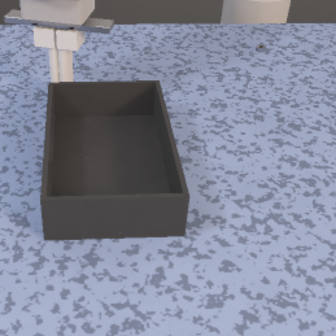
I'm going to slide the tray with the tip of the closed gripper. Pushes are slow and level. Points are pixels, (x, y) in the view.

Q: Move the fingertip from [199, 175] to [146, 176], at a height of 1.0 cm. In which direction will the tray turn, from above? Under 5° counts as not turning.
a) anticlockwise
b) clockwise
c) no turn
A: b

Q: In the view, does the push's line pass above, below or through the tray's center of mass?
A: Below it

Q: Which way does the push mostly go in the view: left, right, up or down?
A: left
